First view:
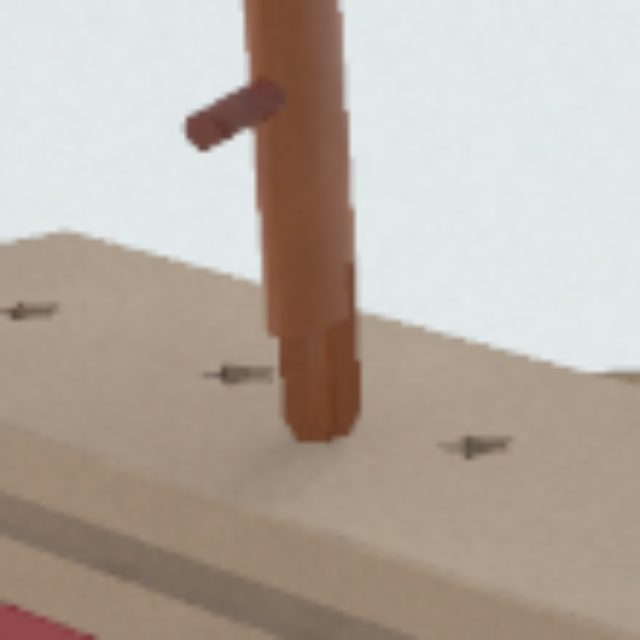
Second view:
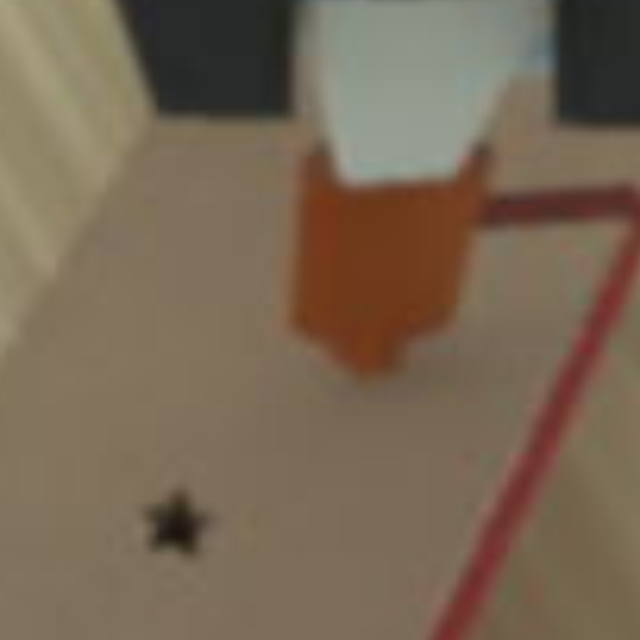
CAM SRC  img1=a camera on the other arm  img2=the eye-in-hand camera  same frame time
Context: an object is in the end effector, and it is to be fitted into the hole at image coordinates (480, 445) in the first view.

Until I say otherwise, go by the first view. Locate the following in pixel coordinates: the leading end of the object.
(321, 437)

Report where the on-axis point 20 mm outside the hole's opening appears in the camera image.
(463, 93)

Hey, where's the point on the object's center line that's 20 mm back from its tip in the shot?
(298, 86)

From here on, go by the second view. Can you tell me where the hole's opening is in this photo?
(336, 237)

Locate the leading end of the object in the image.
(365, 362)

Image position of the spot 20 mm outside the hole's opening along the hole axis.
(354, 83)

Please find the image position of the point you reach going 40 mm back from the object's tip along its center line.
(418, 31)

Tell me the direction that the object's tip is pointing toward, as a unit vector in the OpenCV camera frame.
[-0.02, 0.41, 0.91]

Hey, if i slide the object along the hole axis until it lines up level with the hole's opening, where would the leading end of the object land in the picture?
(365, 363)

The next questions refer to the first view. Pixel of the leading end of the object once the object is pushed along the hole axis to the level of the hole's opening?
(321, 439)

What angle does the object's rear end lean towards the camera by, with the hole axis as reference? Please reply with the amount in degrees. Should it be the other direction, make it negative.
0

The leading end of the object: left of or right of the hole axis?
Left

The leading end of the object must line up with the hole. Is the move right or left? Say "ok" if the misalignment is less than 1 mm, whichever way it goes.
Right

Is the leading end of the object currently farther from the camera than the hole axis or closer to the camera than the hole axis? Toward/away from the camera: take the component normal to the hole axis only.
Farther

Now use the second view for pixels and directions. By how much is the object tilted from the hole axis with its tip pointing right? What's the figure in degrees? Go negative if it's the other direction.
0
